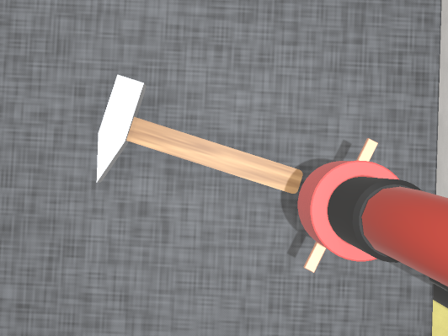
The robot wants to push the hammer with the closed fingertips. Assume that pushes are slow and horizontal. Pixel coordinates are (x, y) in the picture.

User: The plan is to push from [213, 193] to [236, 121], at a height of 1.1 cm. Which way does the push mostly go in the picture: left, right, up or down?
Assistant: up

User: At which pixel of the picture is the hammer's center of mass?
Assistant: [128, 124]

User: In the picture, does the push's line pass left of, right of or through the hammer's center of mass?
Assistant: Right of it

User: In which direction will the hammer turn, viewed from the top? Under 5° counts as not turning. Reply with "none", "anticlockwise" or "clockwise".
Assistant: anticlockwise
